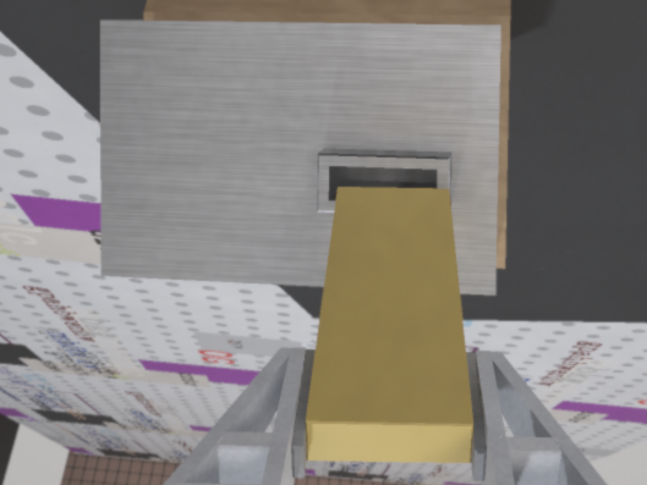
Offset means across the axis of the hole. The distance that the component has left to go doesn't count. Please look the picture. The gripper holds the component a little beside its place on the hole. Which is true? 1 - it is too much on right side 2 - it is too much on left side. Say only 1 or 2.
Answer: 1
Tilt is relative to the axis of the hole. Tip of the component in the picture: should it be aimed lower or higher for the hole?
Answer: lower
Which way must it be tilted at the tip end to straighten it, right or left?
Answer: right
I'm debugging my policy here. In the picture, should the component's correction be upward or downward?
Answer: Upward
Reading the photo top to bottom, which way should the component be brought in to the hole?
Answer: Toward the top
